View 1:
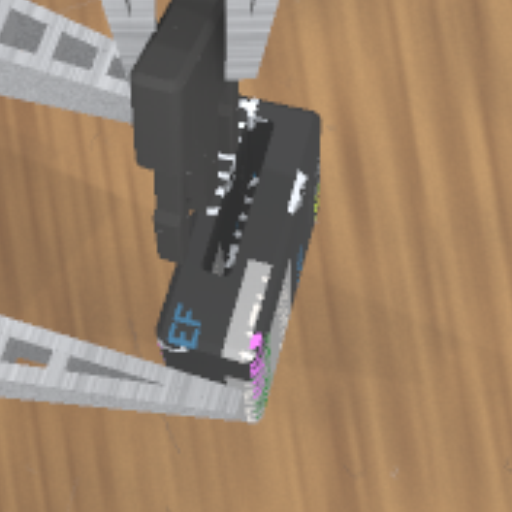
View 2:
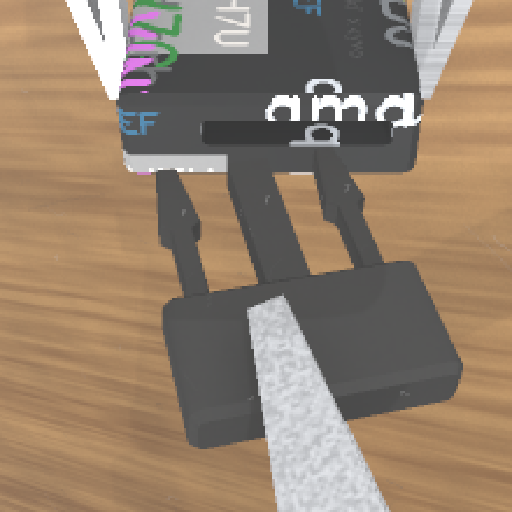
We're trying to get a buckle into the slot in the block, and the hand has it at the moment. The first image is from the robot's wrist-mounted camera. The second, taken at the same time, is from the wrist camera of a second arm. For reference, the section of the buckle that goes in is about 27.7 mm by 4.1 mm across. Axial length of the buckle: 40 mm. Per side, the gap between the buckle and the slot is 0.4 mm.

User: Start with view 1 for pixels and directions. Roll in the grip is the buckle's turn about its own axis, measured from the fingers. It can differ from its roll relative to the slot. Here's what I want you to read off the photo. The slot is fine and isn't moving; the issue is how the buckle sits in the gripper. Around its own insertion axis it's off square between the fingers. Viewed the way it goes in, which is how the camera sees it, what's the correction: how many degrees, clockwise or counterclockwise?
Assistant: 21 degrees counterclockwise

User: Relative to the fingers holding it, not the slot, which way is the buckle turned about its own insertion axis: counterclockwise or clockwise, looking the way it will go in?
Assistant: Clockwise

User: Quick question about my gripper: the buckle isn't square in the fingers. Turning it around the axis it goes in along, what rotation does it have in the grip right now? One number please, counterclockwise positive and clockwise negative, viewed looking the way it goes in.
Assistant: -21°

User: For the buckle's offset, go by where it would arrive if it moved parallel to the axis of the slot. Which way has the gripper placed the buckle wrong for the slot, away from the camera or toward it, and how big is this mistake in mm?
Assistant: Toward the camera, 5.5 mm.

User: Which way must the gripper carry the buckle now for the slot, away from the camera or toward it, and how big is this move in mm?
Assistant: Away from the camera, 5.5 mm.

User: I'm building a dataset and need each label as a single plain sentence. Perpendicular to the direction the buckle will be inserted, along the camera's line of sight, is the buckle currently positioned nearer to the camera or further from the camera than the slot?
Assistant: It is positioned nearer to the camera.

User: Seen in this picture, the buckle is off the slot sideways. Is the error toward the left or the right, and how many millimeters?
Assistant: Toward the left, 6.2 mm

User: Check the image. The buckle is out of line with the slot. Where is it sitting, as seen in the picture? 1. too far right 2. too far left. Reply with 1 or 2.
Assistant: 2

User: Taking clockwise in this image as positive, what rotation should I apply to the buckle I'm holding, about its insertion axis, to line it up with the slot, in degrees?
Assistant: -3°

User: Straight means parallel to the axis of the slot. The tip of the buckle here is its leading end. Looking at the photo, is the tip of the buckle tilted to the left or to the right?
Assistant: To the left.

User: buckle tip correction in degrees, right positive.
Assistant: 5

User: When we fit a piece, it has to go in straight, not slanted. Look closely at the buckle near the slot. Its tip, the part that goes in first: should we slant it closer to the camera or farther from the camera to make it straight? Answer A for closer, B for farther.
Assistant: B

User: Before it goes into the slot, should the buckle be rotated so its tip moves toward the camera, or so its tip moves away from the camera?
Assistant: It should be rotated so its tip moves away from the camera.
